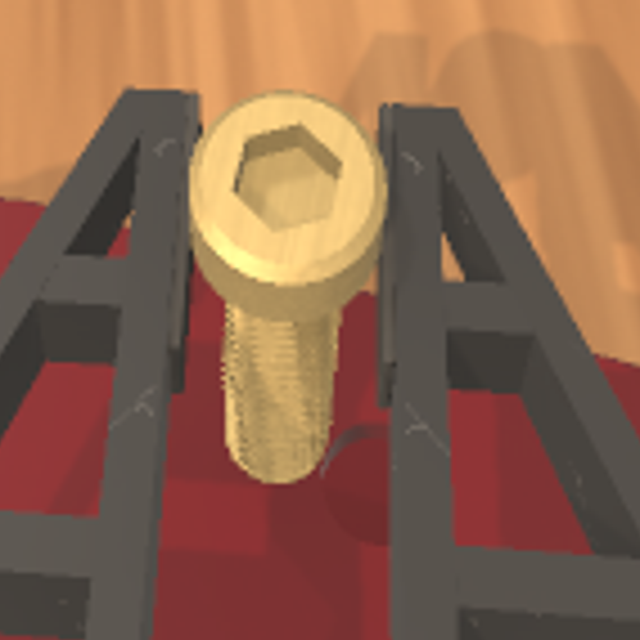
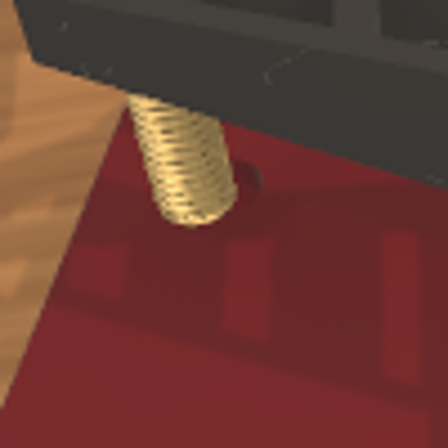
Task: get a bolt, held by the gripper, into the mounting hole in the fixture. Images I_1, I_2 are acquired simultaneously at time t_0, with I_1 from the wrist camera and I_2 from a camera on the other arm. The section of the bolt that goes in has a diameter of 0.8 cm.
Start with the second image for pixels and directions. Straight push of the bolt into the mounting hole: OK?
No. Shift the bolt 3 mm right and 7 mm away from the camera. Then slide it straight in.
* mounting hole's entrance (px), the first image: [377, 482]
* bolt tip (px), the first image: [276, 428]
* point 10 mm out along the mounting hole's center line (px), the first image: [384, 429]
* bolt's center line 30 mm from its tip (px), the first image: [285, 238]
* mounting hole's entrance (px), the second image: [222, 185]
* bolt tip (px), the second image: [197, 200]
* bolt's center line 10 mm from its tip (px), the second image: [176, 120]
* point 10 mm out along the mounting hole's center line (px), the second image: [204, 109]
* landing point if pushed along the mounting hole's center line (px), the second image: [206, 238]
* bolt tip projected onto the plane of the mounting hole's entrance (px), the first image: [276, 456]

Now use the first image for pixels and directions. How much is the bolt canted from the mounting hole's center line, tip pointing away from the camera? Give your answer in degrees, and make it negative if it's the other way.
0

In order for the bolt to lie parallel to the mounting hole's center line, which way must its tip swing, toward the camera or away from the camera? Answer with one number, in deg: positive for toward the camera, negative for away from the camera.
0
